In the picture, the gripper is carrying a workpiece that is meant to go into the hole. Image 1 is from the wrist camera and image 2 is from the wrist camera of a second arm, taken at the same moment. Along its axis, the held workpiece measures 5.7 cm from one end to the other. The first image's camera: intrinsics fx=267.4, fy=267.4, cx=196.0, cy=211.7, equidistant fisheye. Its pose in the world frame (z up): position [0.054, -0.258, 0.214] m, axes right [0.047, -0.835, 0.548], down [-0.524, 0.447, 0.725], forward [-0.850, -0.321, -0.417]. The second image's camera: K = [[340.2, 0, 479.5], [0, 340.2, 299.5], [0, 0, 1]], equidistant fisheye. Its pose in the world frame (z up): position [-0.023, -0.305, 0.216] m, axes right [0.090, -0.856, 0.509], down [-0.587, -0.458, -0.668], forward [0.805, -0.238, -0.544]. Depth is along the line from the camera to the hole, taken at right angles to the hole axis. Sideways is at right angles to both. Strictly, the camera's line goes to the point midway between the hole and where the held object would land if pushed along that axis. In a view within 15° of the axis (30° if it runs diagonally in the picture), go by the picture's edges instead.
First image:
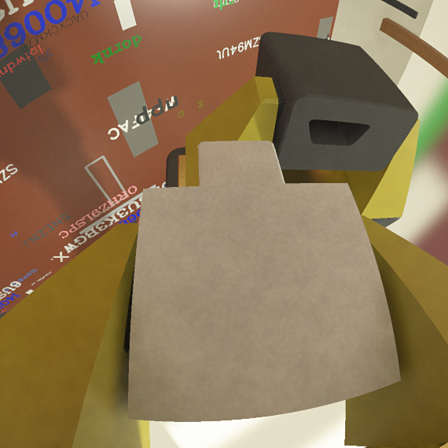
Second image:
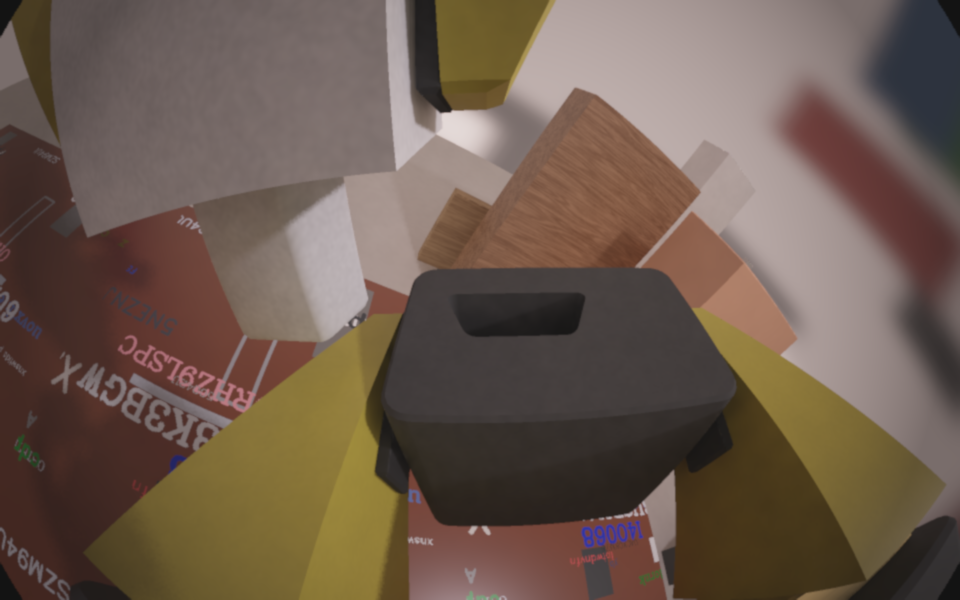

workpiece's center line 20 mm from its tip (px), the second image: (249, 168)

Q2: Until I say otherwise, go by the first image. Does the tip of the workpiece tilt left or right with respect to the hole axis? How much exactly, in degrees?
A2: 1.4° left
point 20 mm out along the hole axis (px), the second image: (525, 160)
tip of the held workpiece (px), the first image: (234, 152)
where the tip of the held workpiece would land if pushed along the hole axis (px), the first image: (233, 143)
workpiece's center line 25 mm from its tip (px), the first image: (247, 239)
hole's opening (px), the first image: (337, 133)

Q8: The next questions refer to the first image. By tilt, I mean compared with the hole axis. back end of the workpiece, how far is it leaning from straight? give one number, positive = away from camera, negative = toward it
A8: -1.6°

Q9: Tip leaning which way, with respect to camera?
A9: Away from the camera.

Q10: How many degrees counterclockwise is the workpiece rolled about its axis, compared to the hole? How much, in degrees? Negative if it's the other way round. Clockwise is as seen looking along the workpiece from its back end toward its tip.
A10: 0.2
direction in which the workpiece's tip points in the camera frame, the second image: [0.02, 0.82, 0.57]
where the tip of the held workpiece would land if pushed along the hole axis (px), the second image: (303, 337)
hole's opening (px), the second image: (519, 312)
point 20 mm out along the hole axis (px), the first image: (363, 193)
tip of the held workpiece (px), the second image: (295, 320)
